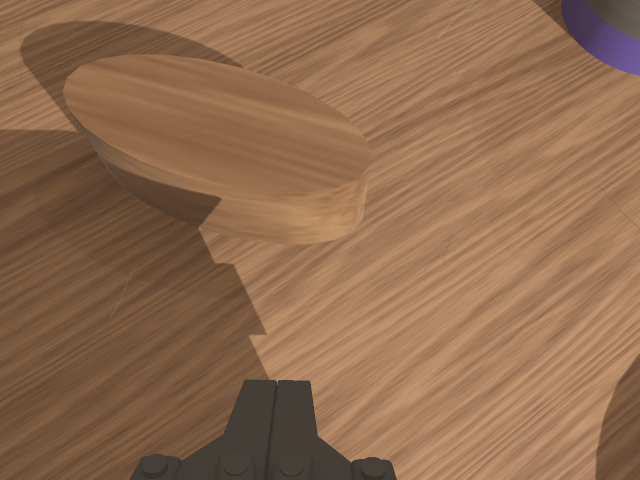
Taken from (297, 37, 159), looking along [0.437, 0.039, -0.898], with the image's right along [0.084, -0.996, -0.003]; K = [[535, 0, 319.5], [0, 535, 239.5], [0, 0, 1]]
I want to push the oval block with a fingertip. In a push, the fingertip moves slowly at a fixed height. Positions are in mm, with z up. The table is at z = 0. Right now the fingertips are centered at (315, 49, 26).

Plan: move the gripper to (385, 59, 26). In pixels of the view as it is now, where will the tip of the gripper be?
(272, 166)

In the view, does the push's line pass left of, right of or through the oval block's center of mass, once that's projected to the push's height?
Right of it

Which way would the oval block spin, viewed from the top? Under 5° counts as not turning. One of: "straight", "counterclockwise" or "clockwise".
counterclockwise

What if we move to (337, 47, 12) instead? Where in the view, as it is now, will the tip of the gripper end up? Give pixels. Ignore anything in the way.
(296, 340)
